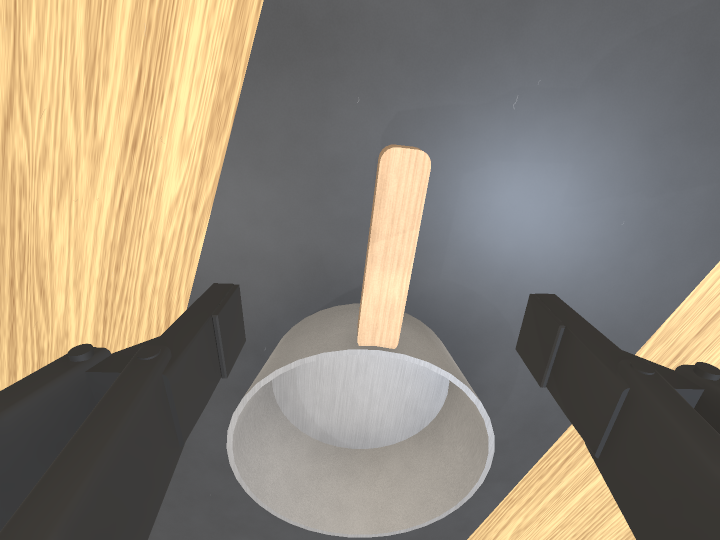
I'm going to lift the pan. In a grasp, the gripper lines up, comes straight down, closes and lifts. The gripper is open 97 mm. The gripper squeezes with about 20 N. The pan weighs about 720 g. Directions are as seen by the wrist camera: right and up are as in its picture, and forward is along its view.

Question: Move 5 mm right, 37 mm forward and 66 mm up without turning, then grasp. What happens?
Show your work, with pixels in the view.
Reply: Open fingertips: [282, 156] and [496, 164]
Their height above the table: 51 mm
Way in: clear.
The fingers overlap it by 10 mm from their tips.
Width at the pads: 21 mm
Once gripped, the pads press on it head-on.
Weight: about 720 g
Center of mass: [361, 401], 170 mm horizontally from the middle of where it's gripped
That's more twist than the pads can resist.
Answer: It swings in the fingers, since they grip too far from its center of mass.

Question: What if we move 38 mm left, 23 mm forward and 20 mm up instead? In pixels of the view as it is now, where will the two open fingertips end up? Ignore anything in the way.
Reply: [168, 259] and [403, 266]

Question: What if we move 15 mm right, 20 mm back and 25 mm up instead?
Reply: [273, 237] and [604, 248]

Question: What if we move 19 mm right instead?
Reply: [297, 313] and [575, 322]

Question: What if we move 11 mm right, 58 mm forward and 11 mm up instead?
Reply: [303, 278] and [491, 284]
